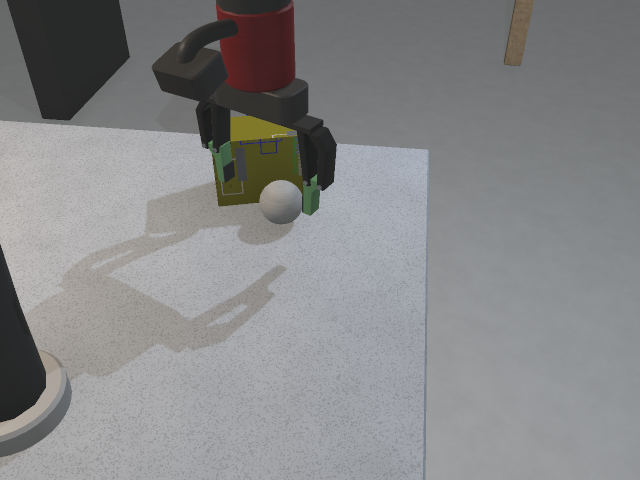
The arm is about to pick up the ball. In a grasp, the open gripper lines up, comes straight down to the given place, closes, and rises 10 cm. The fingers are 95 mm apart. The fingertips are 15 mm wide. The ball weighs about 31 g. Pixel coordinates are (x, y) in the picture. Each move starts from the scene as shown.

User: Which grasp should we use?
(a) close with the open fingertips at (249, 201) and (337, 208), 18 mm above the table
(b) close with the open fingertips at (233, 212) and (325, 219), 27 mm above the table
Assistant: (a)

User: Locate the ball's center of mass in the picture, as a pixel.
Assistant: (281, 202)
